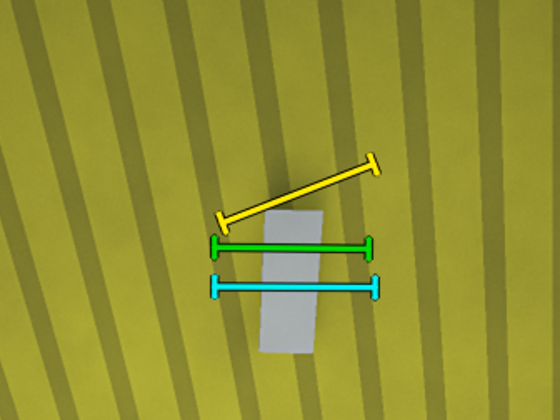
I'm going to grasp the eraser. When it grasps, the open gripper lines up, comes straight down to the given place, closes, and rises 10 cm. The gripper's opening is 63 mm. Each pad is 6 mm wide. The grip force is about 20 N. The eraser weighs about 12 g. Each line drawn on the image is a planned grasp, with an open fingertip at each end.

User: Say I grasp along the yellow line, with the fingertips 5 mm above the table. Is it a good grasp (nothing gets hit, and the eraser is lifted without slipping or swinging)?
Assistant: No
